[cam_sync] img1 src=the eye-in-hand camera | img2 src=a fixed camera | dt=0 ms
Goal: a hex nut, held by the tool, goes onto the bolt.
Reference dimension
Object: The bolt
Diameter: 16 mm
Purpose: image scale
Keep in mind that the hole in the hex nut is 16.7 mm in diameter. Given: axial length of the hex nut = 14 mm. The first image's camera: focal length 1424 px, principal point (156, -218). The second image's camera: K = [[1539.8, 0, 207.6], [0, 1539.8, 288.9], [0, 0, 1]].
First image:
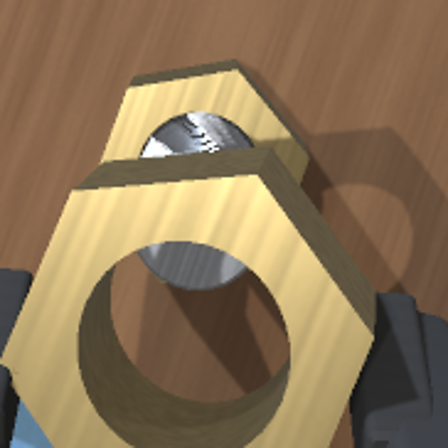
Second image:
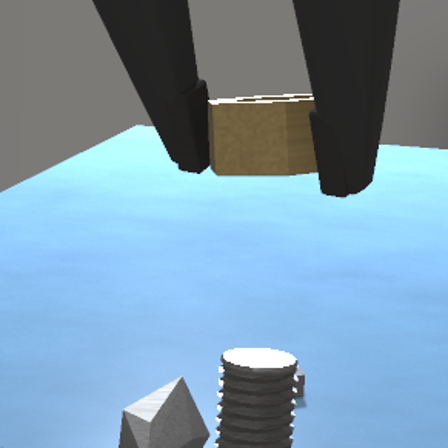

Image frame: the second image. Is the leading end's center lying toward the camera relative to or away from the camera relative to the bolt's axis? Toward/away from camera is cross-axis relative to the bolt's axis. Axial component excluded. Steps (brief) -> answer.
The second image: leading end at (279, 169), bolt at (259, 357)
The first image: leading end at (204, 302), bolt at (197, 222)
Let g be the gap along the axis, d the offset away from the second image's camera, and s the offset to the right in the second image
s ≈ 1.5 mm
In the second image it looks 36.4 mm out along the axis: 0.96 g + 0.27 d = 36.4
In the first image it looks 6.7 mm out along the axis: 0.21 g - 0.83 d - 0.52 s = 6.7
Solving: g = 37.8 mm, d = 0.5 mm
Answer: Away
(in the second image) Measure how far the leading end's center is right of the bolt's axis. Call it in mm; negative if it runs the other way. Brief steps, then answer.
Leading end at (279, 169), bolt at (259, 357)
Gap along the axis ≈ 37.6 mm
Pushed straight on, it lands at (267, 357)
Its miss has a component of 7.6 px right
Scale that way ≈ 5.05 px/mm
Offset = 7.6 / 5.05 = 1.5 mm
Answer: 1.5
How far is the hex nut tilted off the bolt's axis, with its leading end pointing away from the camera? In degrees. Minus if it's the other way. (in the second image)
-3
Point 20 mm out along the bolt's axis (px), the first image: (195, 267)
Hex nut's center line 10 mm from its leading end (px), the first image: (188, 337)
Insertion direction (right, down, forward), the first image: [0.04, 0.08, 1.00]
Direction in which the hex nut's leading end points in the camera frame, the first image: [0.16, 0.08, 0.98]
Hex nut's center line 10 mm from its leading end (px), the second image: (277, 117)
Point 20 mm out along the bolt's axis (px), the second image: (265, 258)
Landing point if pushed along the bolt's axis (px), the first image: (205, 210)
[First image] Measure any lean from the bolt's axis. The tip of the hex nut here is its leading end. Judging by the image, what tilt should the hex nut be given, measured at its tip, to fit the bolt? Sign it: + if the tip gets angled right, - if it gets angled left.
-7°
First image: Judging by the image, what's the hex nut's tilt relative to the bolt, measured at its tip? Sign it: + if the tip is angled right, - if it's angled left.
7°
